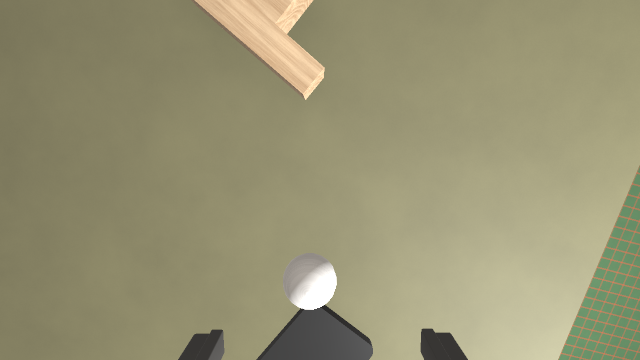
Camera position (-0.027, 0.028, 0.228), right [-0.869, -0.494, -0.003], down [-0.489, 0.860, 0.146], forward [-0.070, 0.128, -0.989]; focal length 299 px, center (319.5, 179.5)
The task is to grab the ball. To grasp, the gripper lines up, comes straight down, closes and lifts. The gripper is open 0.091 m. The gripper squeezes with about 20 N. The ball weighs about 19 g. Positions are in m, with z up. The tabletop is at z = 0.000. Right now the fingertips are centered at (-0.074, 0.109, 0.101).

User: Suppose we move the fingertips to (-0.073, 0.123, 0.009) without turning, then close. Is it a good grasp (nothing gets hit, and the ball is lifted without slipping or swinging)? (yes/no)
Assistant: yes

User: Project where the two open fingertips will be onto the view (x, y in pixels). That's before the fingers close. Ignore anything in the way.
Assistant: (253, 273) and (370, 273)
